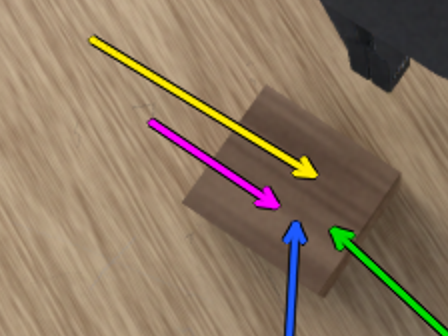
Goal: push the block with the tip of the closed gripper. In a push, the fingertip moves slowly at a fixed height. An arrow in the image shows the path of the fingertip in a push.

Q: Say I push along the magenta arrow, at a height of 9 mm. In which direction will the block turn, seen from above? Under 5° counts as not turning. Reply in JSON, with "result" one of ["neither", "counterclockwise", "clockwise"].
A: {"result": "counterclockwise"}
